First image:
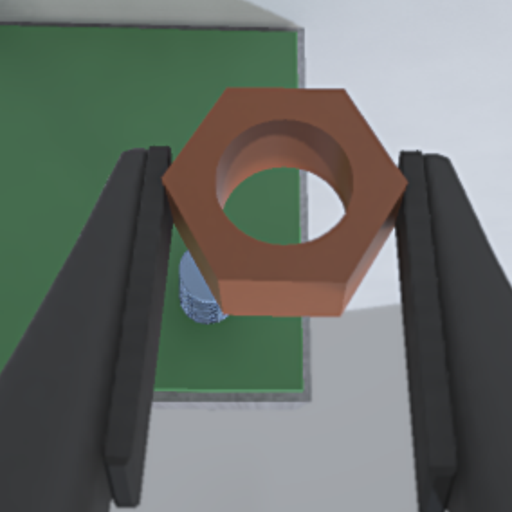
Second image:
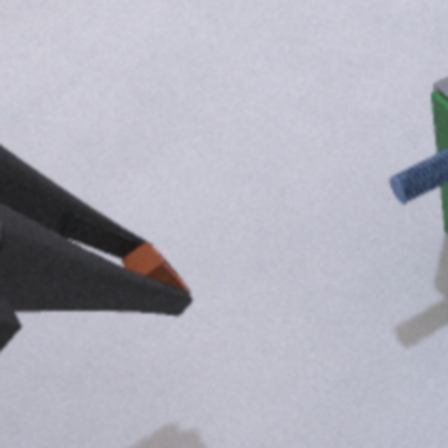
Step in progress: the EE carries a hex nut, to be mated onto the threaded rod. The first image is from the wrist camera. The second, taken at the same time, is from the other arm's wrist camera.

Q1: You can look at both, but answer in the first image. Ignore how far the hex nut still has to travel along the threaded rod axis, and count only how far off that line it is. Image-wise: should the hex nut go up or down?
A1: Up
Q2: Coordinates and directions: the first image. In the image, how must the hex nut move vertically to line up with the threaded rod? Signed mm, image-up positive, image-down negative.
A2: +10.6 mm
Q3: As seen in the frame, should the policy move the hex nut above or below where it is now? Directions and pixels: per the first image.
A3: Above
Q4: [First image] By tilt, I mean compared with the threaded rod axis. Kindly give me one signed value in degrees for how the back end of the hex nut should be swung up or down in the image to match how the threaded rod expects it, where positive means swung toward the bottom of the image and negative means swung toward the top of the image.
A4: +9°
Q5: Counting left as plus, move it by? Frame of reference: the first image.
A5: 4.9 mm
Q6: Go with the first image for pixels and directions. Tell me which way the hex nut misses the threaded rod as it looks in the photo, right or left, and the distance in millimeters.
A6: Right, 4.9 millimeters
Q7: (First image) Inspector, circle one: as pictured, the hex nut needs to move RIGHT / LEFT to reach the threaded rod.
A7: Left
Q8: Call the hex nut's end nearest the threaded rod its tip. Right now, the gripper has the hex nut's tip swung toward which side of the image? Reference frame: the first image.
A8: Right
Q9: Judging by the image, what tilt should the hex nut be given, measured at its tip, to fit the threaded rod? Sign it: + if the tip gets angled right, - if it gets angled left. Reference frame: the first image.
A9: -5°
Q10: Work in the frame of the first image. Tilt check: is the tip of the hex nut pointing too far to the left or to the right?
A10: right
